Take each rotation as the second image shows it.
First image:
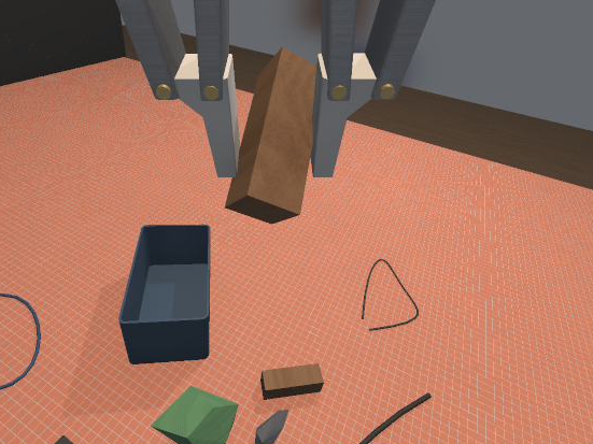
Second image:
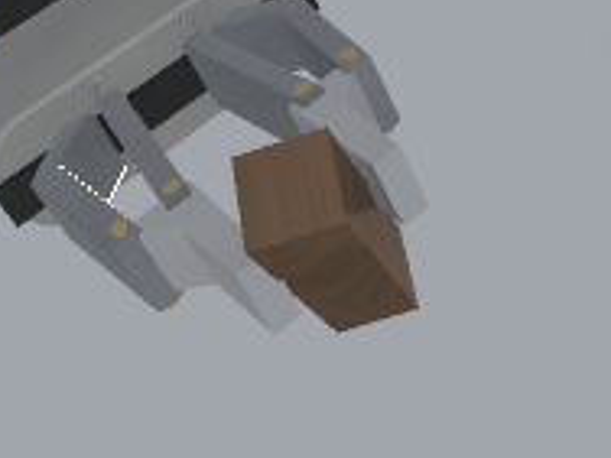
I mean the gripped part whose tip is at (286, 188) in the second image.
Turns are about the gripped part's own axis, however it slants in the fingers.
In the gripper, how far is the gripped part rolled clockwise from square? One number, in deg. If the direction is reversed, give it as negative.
29.2
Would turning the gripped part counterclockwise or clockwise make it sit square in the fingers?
Counterclockwise
